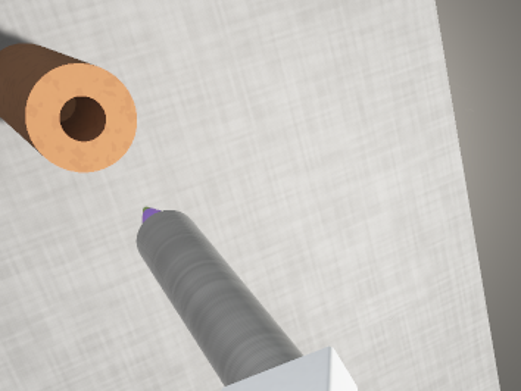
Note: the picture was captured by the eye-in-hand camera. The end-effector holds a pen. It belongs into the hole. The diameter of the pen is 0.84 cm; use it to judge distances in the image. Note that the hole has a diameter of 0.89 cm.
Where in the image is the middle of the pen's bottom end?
(145, 209)
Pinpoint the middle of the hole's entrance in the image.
(83, 119)
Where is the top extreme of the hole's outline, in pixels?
(80, 96)
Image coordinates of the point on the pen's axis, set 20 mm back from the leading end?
(185, 263)
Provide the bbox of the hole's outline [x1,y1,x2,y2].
[59, 96, 105, 141]
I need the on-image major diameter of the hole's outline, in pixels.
47
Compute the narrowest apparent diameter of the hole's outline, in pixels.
45
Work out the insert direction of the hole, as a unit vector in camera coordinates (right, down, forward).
[-0.51, -0.31, 0.80]
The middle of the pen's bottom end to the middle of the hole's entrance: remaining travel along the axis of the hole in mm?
Hard to tell from nearly end-on: about 51 to 70 mm. A side view would settle it.
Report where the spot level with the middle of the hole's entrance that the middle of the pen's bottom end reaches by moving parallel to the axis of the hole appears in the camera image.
(67, 148)
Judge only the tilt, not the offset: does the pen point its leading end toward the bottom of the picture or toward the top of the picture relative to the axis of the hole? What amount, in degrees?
7° up
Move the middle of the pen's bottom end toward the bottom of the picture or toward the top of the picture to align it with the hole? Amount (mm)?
5.5 mm up
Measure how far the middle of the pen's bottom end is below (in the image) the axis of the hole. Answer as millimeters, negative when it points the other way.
5.5
